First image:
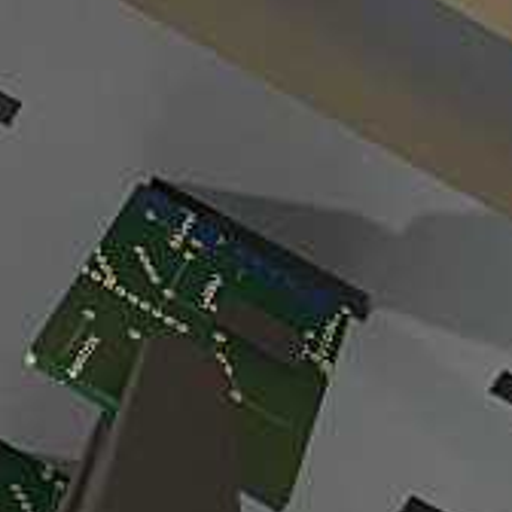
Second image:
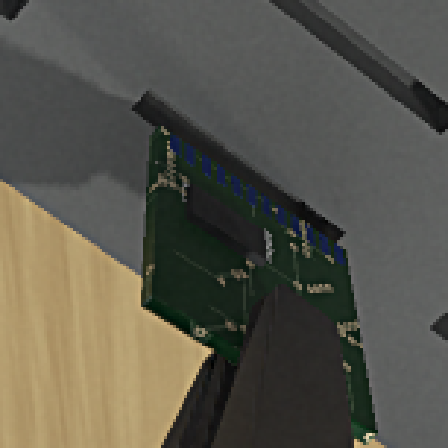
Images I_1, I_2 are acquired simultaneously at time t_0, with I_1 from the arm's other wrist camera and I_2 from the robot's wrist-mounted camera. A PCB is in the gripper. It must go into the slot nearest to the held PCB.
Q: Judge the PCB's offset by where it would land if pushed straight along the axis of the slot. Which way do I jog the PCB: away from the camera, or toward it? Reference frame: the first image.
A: away
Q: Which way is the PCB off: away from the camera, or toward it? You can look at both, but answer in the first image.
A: toward
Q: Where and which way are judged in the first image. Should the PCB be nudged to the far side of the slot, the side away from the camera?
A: Yes
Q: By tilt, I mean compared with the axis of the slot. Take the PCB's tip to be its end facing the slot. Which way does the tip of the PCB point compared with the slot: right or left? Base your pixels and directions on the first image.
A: Right
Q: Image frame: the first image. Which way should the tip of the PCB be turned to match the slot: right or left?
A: Left
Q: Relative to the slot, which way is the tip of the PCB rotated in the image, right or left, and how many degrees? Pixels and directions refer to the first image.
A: Right, 5 degrees
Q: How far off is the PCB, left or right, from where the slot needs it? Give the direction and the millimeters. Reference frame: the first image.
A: 1.7 mm left
